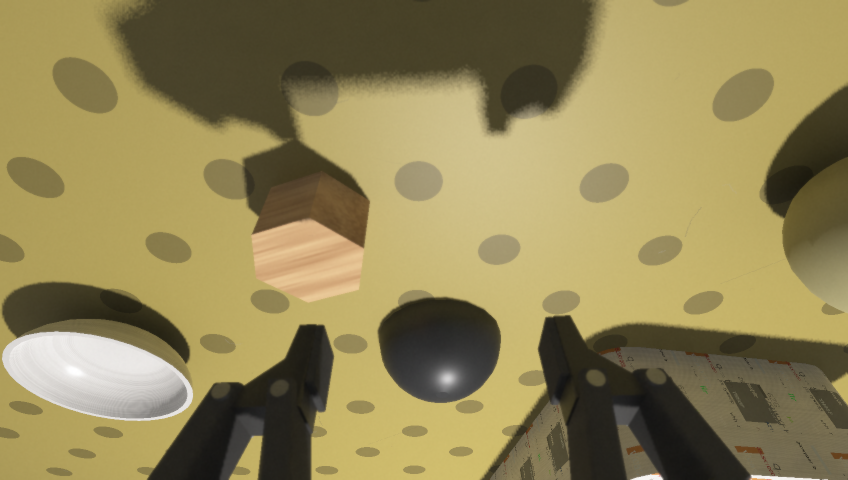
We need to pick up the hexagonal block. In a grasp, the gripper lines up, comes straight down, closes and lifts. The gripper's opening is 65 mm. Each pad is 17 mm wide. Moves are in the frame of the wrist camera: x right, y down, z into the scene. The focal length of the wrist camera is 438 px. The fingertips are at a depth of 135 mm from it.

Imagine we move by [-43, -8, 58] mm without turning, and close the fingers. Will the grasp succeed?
No.

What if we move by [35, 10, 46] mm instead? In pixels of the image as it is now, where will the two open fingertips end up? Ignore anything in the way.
[439, 339] and [596, 334]

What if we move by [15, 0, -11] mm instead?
[372, 348] and [602, 341]

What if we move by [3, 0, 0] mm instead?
[339, 340] and [550, 332]

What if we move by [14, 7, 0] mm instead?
[373, 363] and [585, 356]
